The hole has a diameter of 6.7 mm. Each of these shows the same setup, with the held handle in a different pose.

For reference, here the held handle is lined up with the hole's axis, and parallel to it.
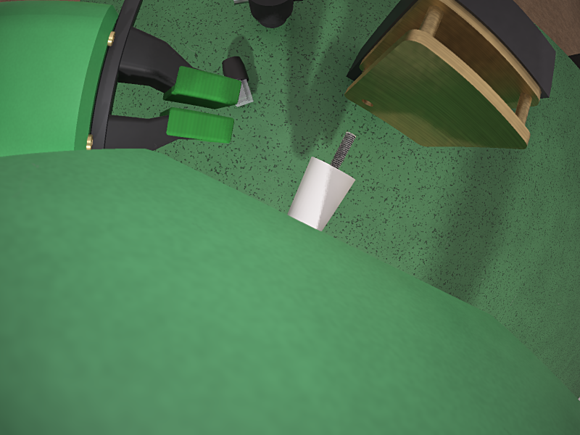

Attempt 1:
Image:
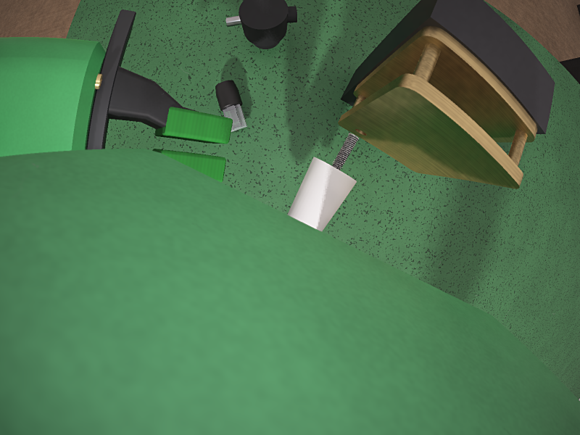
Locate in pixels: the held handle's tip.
x=354, y=135

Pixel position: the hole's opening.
x=360, y=132

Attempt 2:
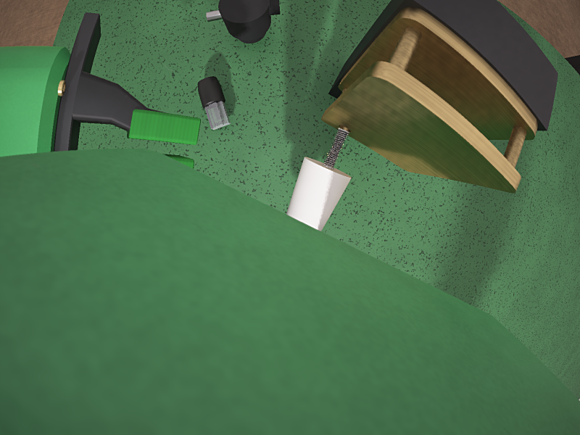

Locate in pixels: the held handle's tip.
x=343, y=130

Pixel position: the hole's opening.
x=345, y=128

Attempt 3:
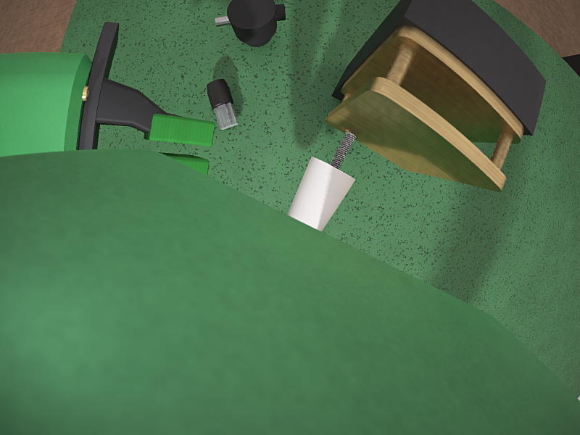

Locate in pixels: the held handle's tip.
x=351, y=134

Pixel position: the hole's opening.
x=347, y=130

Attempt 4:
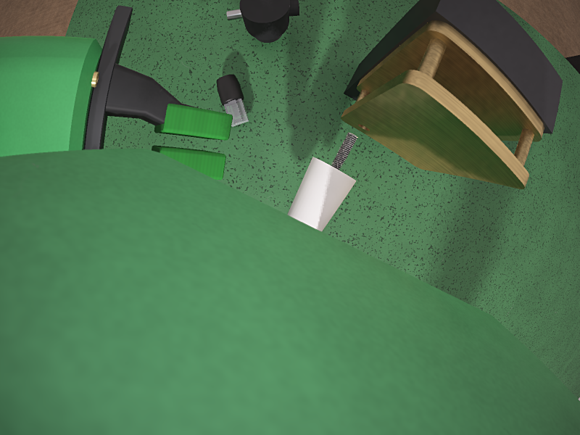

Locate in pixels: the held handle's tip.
x=353, y=135

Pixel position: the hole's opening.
x=363, y=127

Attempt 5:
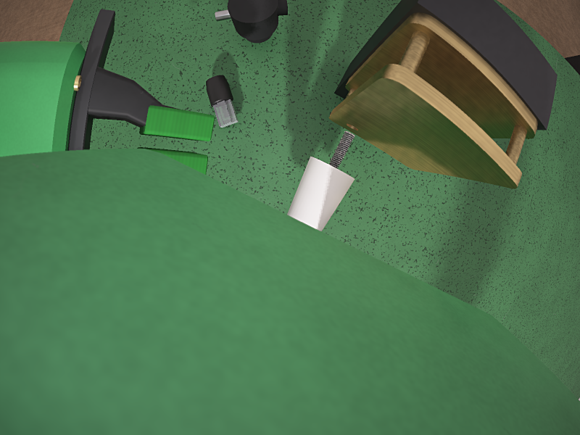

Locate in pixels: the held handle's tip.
x=349, y=133

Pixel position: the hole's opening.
x=352, y=127

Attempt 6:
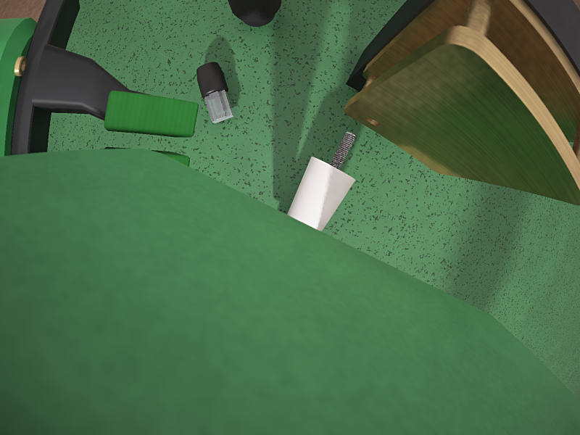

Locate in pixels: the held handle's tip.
x=351, y=134

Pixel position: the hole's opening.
x=372, y=121

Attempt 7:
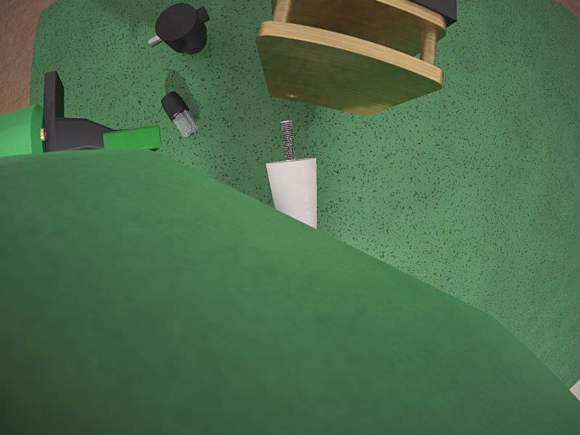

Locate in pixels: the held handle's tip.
x=286, y=121

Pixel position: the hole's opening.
x=291, y=95
